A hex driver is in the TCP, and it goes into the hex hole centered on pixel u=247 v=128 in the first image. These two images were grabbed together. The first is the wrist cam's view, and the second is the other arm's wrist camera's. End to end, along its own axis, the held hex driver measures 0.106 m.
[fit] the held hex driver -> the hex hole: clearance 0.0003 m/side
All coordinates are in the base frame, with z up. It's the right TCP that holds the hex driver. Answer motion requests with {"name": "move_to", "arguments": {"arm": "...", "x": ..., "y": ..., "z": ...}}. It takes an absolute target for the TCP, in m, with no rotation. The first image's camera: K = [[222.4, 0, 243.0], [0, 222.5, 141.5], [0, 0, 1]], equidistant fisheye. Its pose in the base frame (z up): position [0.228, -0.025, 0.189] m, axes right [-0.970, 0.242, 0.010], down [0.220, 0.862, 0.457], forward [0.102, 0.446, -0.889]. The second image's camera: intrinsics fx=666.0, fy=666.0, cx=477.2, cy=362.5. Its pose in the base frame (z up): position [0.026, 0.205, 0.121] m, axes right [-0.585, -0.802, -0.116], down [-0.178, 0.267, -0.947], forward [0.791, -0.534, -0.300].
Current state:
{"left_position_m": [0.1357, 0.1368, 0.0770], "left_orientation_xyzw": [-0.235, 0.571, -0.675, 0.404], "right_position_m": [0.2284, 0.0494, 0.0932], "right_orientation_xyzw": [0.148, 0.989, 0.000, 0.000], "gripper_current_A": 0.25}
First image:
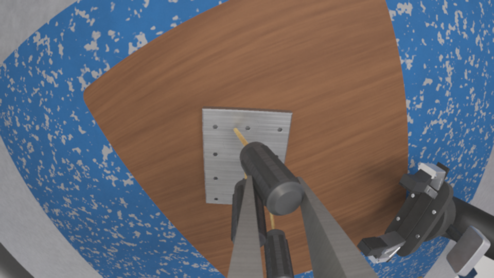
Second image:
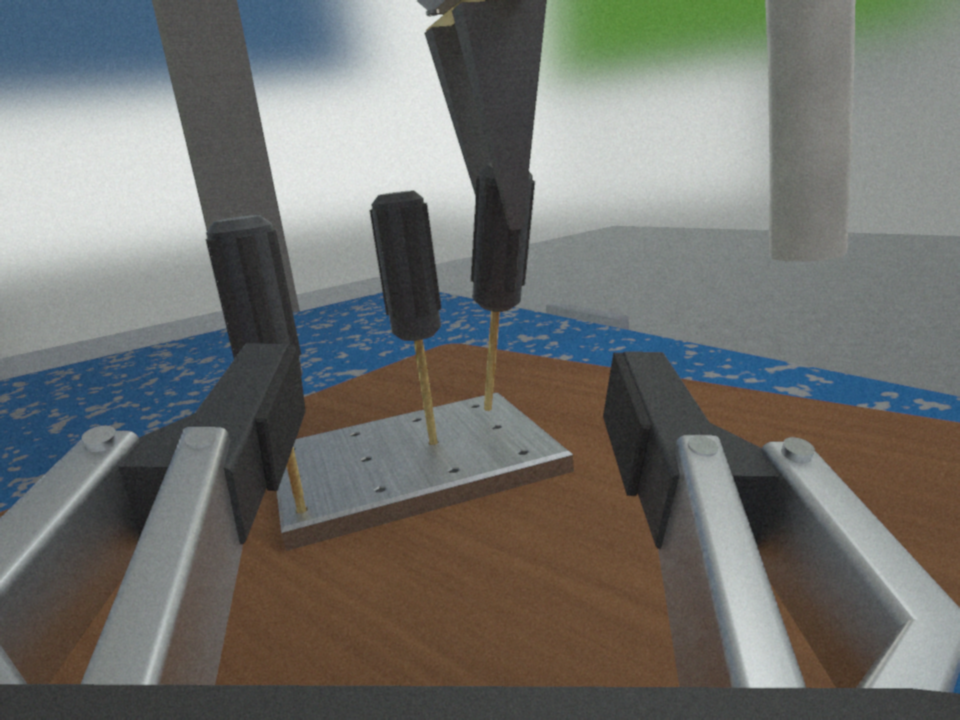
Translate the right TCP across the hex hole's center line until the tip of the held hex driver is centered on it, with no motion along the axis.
{"name": "move_to", "arguments": {"arm": "right", "x": 0.2179, "y": 0.0530, "z": 0.0932}}
